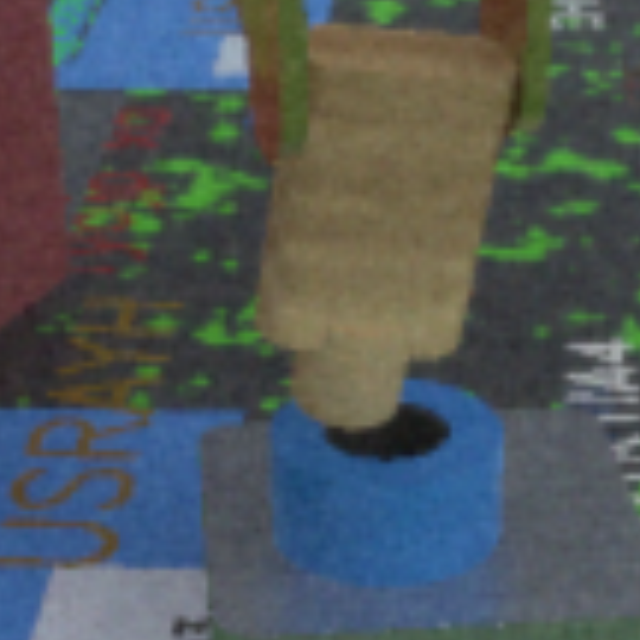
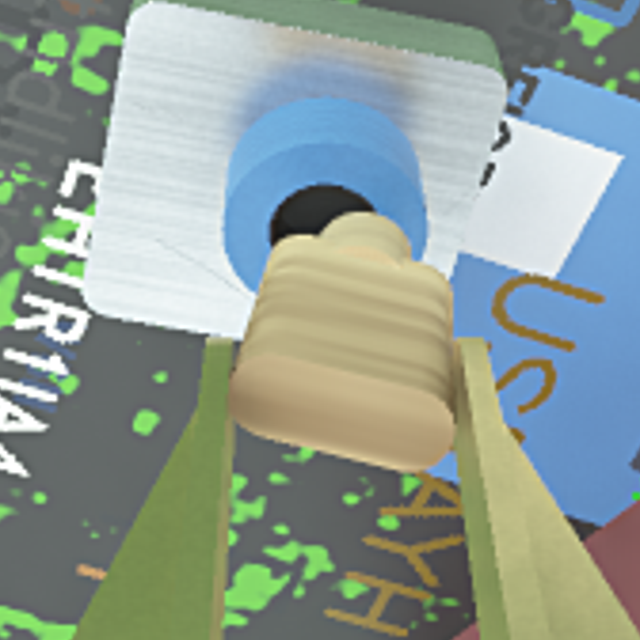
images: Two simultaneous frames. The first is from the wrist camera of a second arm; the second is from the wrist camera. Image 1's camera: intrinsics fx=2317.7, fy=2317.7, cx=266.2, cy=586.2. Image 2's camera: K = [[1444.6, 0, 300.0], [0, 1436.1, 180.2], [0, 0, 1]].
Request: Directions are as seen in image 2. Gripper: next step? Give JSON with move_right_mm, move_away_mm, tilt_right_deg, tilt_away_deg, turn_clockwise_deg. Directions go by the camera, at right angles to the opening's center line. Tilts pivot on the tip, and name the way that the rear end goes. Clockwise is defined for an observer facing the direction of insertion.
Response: {"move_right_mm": -4.2, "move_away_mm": -0.7, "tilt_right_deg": 5, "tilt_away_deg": 12, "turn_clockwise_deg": 0}
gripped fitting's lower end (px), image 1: (344, 397)
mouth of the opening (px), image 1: (386, 430)
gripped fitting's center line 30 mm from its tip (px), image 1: (391, 134)
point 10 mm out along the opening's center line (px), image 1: (386, 340)
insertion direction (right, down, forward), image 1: [0.02, 0.85, 0.52]
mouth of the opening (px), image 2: (325, 233)
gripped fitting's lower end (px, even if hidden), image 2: (363, 256)
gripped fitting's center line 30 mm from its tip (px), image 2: (346, 371)
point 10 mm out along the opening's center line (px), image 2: (326, 281)
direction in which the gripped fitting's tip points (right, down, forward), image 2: [0.09, -0.31, 0.95]
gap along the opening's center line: 4.2 mm
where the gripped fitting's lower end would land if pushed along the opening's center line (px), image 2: (362, 236)
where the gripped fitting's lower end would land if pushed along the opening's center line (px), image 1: (344, 434)
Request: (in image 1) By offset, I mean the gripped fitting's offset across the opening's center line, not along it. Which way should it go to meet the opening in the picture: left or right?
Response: Right
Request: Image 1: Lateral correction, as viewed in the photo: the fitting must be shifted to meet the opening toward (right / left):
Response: Right
